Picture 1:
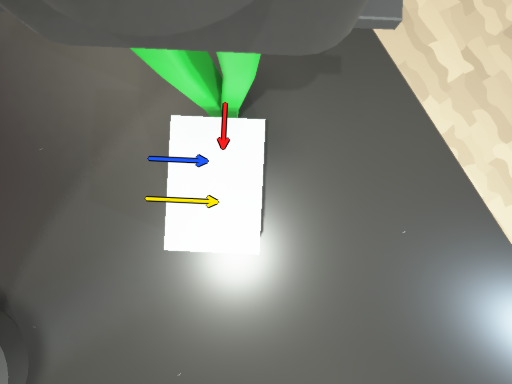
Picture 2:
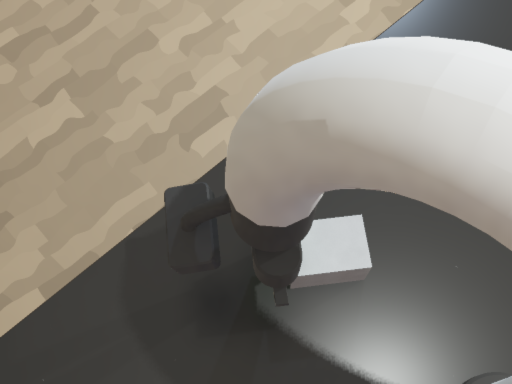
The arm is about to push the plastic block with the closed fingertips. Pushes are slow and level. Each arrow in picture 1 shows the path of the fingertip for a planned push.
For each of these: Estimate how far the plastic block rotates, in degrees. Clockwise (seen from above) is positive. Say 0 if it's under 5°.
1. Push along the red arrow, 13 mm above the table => 0
